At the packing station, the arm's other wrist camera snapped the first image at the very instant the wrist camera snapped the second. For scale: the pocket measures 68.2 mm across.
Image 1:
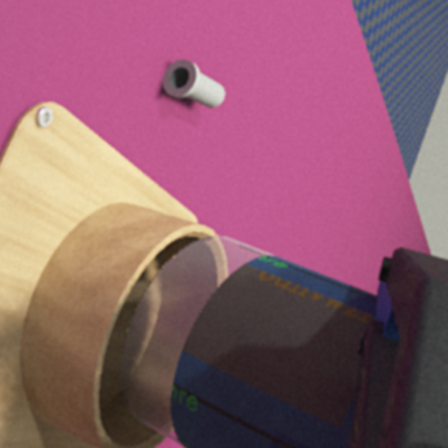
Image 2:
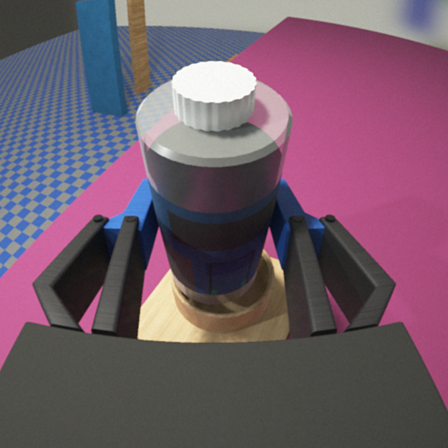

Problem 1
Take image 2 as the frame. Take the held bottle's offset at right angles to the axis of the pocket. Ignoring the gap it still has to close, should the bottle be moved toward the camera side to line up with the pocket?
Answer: Yes
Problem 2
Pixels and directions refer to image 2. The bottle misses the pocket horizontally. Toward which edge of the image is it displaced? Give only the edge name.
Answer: left
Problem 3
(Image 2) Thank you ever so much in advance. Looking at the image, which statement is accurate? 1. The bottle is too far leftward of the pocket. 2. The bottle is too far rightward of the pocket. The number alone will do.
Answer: 1
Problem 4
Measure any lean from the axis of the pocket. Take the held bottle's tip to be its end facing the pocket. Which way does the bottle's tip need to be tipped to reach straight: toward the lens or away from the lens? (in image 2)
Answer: Toward the lens, by 9°.
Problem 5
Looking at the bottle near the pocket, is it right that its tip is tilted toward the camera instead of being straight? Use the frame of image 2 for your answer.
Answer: No
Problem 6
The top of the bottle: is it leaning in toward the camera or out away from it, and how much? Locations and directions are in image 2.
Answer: In toward the camera, 9 degrees
